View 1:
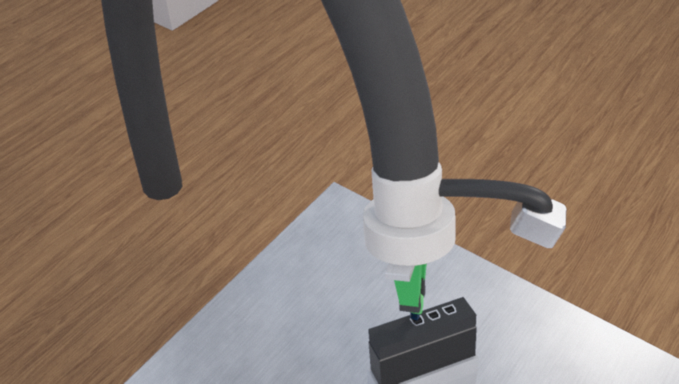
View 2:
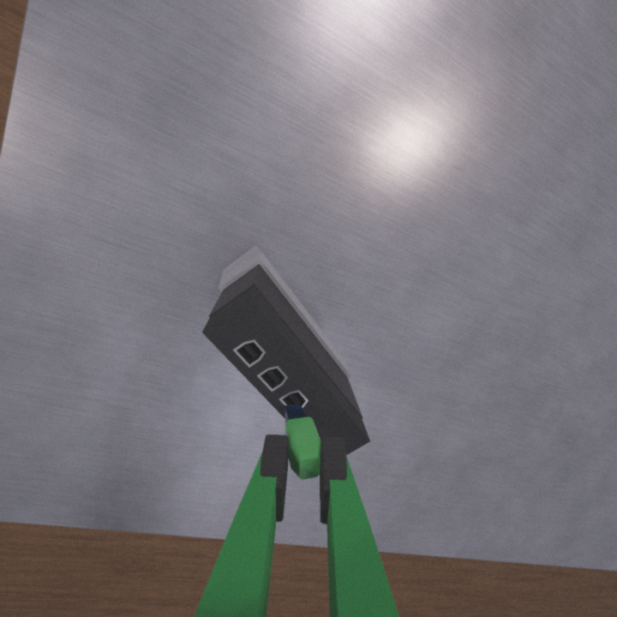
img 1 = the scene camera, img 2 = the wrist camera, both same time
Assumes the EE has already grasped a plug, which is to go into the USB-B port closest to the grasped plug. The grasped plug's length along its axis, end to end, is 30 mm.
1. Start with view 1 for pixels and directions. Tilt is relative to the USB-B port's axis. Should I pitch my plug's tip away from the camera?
No.

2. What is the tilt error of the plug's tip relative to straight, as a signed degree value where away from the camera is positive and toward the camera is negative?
+8°

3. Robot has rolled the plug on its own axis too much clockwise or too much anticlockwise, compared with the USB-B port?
clockwise

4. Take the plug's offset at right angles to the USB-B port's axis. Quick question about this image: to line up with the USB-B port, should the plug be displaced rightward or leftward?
It should be displaced rightward.

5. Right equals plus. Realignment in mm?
2.3 mm

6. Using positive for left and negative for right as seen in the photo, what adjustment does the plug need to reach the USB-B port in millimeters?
-2.3 mm

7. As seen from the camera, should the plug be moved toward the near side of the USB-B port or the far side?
near
